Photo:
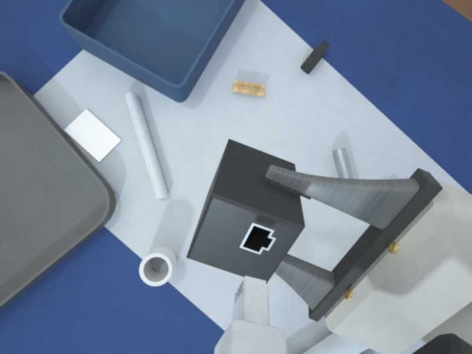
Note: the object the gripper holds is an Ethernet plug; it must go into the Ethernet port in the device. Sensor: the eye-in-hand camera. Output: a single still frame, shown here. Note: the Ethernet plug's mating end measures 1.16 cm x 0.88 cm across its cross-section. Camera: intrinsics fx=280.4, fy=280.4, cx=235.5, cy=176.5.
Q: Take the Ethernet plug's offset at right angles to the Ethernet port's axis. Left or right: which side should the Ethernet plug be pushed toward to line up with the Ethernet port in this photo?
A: right
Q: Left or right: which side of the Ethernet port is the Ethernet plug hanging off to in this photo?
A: left
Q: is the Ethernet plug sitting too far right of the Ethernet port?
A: no
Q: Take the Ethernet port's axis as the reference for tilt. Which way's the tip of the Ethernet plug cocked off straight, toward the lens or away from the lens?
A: Toward
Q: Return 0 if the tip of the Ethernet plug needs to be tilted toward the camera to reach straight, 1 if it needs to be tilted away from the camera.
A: 1
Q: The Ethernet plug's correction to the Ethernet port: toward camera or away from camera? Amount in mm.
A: Away from camera, 1.8 mm.
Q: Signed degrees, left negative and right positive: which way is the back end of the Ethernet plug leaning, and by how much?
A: +3°
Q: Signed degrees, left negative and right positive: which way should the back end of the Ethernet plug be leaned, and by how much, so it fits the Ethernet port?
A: -3°
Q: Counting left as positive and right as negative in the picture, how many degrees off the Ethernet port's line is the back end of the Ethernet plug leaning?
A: -3°
